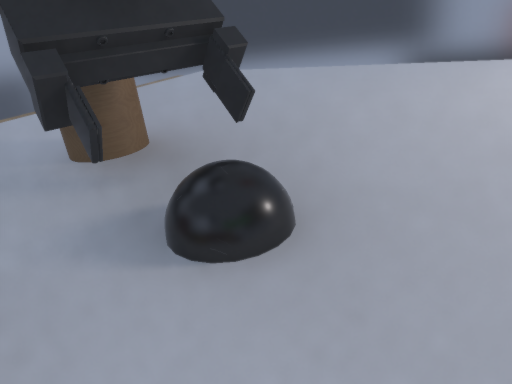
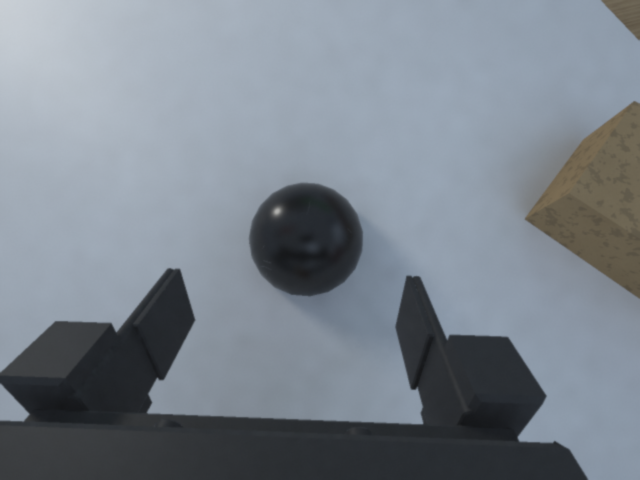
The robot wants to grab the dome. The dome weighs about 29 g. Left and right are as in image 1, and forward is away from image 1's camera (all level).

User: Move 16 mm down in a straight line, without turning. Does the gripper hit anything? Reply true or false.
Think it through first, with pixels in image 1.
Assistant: Path of the gripper's tip: (179, 124) to (186, 157)
Height above the table: 40 mm to 24 mm
Nothing is in the way.
Answer: false
